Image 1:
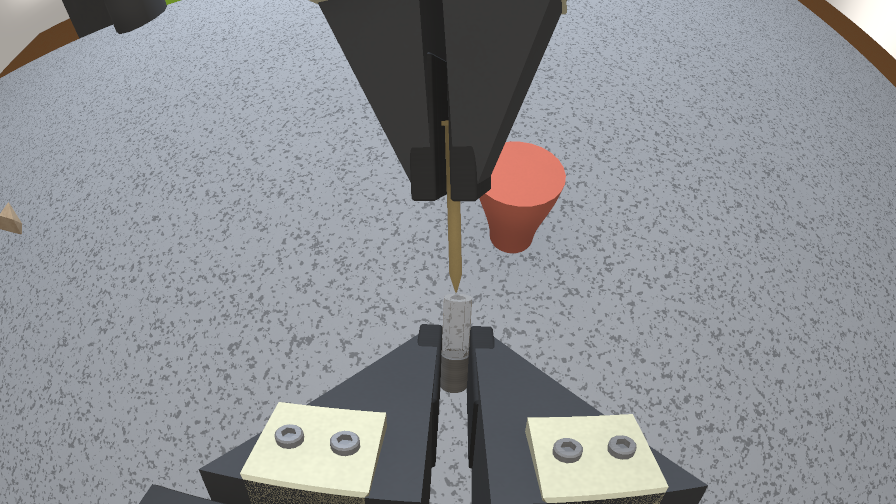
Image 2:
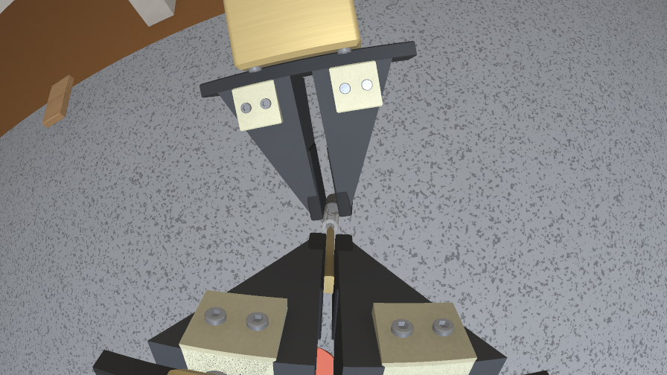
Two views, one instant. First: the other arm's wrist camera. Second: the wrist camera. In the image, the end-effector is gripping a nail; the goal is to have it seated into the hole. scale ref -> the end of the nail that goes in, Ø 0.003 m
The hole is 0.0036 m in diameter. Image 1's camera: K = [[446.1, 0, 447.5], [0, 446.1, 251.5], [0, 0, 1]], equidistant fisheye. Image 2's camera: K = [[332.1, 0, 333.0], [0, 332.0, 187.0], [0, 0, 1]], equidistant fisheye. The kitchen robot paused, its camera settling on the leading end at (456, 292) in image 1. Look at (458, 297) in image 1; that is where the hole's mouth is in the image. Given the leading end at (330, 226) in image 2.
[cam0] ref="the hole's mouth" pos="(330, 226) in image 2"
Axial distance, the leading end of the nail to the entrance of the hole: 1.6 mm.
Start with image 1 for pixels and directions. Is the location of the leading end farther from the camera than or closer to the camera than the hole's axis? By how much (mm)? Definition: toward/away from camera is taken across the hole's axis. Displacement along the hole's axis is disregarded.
1.2 mm closer

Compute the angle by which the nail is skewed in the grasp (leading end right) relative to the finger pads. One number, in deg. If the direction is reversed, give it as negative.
0

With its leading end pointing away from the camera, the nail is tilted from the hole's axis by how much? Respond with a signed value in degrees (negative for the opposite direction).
5

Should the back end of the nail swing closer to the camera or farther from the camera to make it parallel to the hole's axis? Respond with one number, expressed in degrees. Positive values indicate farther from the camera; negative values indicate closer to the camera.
5

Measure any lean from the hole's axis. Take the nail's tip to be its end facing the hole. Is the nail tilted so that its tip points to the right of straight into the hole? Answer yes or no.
yes

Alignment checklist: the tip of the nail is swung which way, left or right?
right
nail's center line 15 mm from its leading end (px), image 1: (454, 229)
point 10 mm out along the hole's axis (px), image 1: (460, 256)
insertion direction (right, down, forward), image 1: [-0.04, 0.98, 0.18]
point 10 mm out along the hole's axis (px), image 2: (328, 240)
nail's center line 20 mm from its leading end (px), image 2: (329, 251)
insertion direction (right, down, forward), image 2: [0.06, -0.42, 0.90]
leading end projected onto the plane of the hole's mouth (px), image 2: (330, 224)
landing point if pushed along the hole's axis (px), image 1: (455, 298)
